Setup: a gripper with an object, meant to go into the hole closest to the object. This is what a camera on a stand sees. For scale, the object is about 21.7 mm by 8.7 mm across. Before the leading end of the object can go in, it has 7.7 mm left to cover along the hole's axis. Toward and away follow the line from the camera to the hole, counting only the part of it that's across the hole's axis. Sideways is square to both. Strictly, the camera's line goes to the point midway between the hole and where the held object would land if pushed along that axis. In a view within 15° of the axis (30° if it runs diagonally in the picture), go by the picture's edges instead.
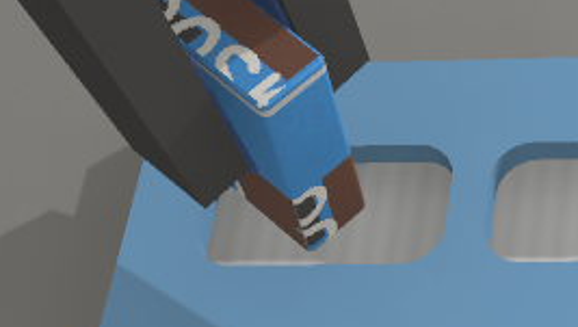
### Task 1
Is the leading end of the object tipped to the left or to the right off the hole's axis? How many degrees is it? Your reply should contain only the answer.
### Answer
Left, 4°

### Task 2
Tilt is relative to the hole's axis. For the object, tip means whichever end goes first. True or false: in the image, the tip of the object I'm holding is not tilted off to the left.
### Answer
False

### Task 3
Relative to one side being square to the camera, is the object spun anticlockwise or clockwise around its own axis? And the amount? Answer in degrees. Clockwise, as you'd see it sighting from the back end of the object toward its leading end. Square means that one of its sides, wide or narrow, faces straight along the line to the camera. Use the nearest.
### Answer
Anticlockwise, 26°

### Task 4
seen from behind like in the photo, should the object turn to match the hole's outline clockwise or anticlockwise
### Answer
anticlockwise
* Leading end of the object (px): (277, 178)
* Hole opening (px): (325, 204)
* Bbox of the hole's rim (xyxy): [190, 143, 457, 266]
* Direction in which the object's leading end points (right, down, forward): [0.04, 0.62, 0.78]
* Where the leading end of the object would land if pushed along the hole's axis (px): (294, 214)
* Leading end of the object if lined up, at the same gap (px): (309, 167)
